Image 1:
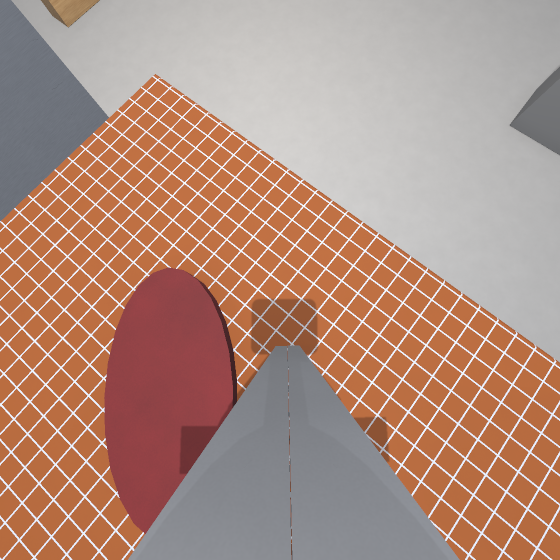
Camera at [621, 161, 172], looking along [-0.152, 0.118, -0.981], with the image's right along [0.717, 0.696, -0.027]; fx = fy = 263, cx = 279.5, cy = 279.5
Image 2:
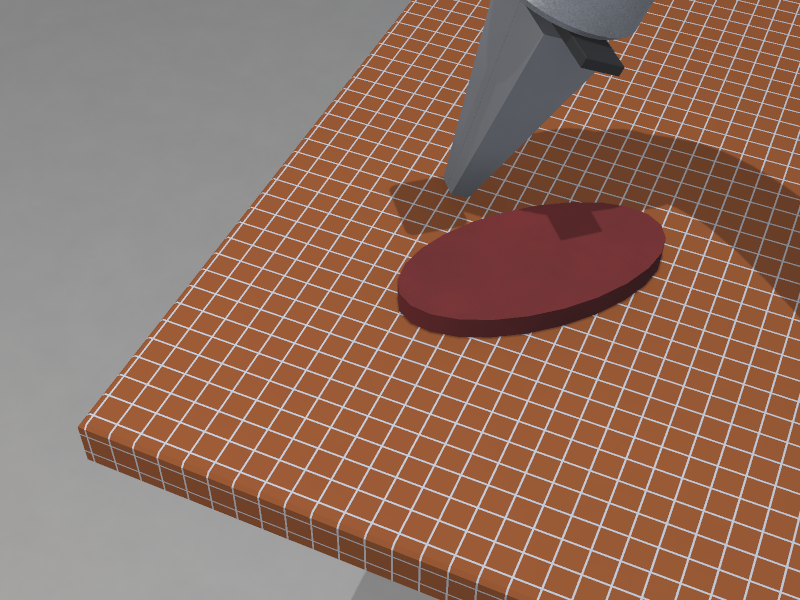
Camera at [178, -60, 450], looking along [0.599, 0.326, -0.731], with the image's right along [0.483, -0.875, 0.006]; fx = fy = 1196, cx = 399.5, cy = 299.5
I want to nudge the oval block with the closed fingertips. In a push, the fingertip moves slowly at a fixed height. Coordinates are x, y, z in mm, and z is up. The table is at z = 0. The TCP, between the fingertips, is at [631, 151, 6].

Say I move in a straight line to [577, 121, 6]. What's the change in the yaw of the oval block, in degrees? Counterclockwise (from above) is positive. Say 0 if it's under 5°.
25
